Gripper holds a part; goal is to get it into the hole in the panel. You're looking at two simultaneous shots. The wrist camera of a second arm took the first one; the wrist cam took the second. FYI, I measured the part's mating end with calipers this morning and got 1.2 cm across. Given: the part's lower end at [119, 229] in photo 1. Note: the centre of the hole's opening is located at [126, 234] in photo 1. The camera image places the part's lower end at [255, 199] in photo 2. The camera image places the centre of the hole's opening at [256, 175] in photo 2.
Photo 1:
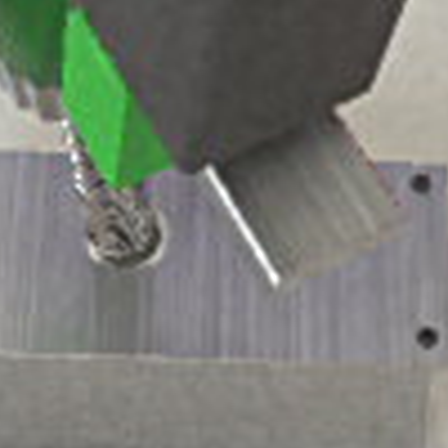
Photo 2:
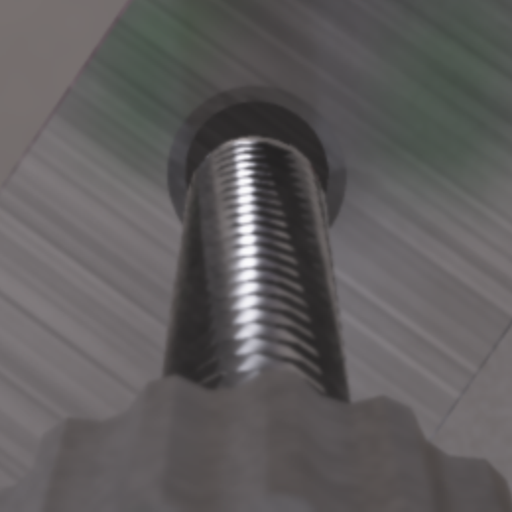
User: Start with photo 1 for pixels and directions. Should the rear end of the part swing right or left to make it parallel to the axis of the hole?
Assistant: Right

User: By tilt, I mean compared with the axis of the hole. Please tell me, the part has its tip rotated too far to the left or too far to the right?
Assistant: Too far to the right.

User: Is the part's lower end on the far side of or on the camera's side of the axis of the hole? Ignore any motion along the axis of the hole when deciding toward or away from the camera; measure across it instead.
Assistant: Camera's side

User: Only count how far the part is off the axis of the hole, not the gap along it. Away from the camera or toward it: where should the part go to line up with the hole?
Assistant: Away from it
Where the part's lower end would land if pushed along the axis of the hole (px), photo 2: [256, 191]

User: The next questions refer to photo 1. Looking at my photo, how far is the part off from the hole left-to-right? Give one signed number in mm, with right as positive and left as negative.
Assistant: -1 mm

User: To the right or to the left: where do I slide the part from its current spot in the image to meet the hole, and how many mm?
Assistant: To the right, 1 mm
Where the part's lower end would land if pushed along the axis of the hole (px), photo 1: [120, 237]
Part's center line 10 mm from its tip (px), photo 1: [114, 205]
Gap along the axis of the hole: 3 mm
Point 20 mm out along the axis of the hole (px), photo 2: [248, 236]
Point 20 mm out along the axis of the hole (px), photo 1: [124, 176]

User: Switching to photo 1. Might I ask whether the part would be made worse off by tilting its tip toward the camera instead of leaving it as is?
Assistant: No
